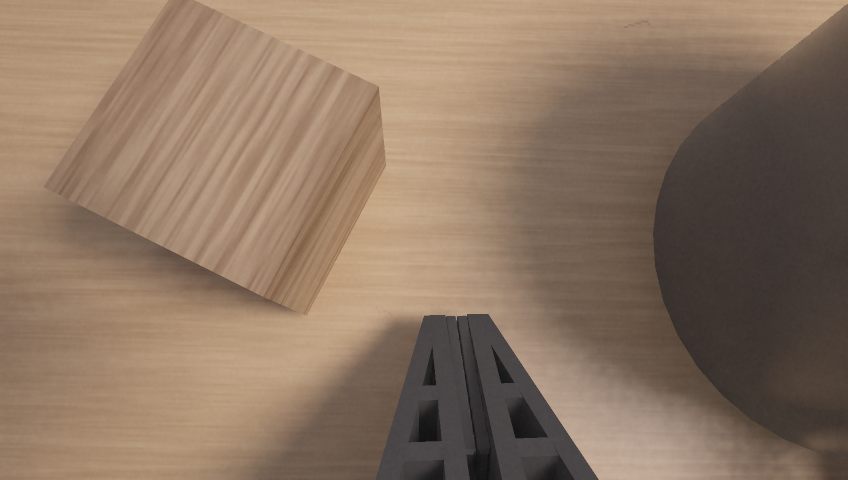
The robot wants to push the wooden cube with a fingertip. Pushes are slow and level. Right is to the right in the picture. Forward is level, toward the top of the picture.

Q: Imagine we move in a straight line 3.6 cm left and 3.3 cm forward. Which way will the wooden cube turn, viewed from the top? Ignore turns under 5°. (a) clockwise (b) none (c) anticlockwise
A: c

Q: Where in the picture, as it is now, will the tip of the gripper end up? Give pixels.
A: (277, 165)

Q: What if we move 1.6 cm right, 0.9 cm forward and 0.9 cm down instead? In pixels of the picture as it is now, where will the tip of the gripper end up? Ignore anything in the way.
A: (526, 292)
